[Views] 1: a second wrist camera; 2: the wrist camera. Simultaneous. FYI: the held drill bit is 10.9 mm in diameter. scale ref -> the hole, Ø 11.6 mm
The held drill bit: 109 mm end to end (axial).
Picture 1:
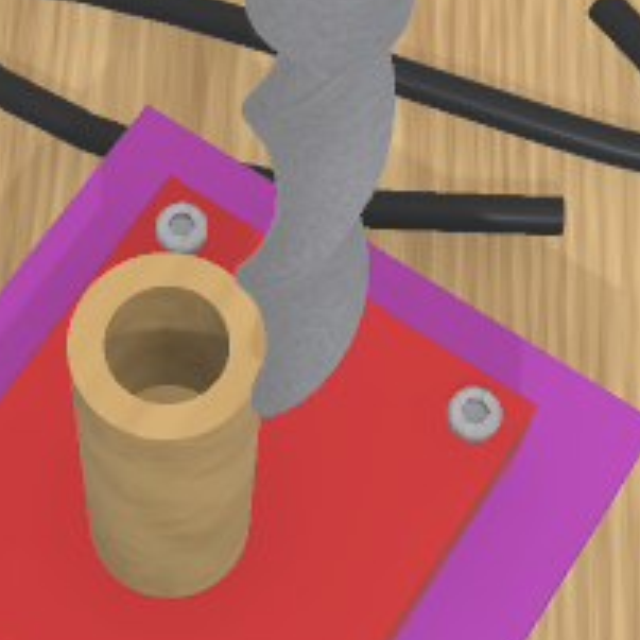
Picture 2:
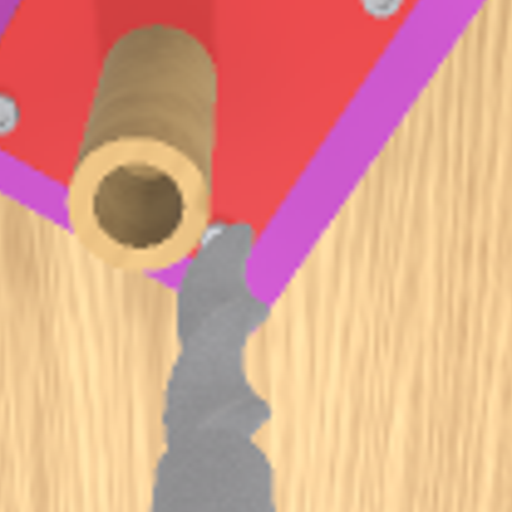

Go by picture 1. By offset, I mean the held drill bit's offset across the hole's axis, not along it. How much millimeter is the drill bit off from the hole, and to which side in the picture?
11.3 mm to the right
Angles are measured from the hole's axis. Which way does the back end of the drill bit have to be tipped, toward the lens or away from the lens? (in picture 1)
Toward the lens
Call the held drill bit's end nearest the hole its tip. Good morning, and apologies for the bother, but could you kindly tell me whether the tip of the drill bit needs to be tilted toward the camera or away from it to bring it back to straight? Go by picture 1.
Away
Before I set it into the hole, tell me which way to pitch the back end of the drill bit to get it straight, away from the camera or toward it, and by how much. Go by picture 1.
Toward the camera by 3°
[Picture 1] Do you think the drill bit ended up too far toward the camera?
Yes
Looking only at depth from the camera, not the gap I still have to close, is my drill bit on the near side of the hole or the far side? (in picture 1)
It's on the near side.
